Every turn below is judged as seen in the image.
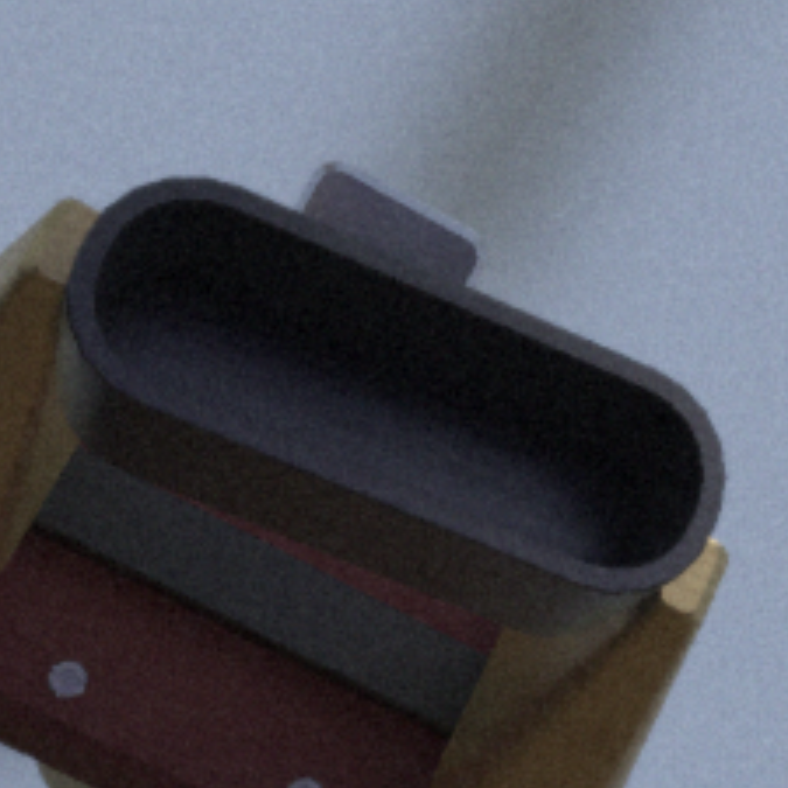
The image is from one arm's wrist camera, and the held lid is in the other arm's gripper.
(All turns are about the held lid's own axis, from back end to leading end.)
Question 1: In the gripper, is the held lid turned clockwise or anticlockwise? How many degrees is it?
anticlockwise, 5°
